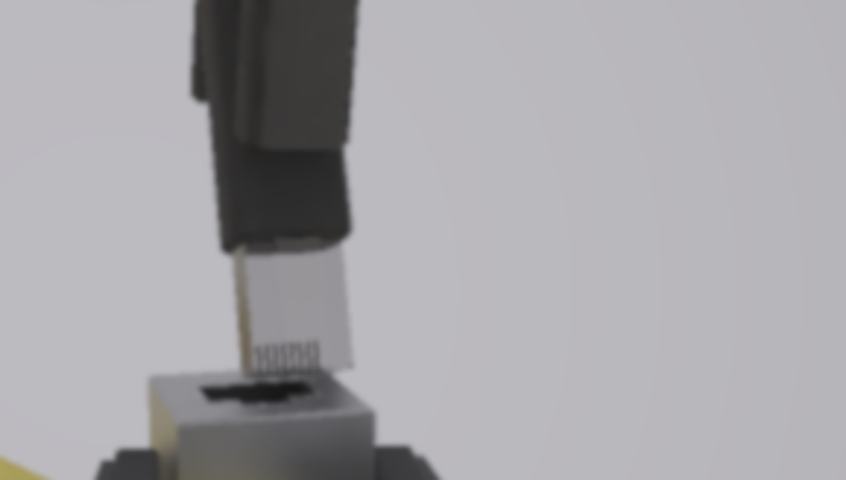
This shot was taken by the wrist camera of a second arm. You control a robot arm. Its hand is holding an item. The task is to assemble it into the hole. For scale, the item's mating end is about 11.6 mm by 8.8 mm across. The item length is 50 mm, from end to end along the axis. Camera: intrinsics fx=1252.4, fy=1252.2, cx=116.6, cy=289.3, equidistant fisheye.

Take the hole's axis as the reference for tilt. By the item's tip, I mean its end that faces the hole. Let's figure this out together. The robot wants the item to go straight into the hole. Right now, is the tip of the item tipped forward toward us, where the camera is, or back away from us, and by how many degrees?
Forward toward us, 18 degrees.
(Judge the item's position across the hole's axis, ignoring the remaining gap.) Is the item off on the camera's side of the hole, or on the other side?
the other side
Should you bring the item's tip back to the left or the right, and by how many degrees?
The left, 5°
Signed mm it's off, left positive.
-5 mm
